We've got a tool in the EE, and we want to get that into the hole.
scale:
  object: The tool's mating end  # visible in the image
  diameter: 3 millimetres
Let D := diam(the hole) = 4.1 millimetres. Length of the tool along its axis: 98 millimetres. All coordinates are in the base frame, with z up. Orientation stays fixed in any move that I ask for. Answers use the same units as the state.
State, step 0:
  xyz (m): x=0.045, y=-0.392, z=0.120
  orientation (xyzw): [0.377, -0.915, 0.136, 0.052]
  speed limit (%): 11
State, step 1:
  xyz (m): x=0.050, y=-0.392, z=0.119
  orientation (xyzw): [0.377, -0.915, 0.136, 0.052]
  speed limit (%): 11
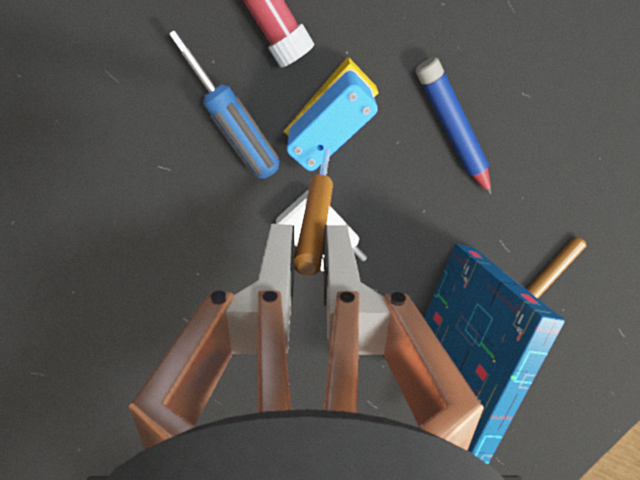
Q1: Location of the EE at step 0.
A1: x=0.045, y=-0.392, z=0.120
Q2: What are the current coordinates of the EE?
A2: x=0.050, y=-0.392, z=0.119
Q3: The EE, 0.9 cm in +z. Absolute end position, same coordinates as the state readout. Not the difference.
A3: x=0.050, y=-0.392, z=0.128
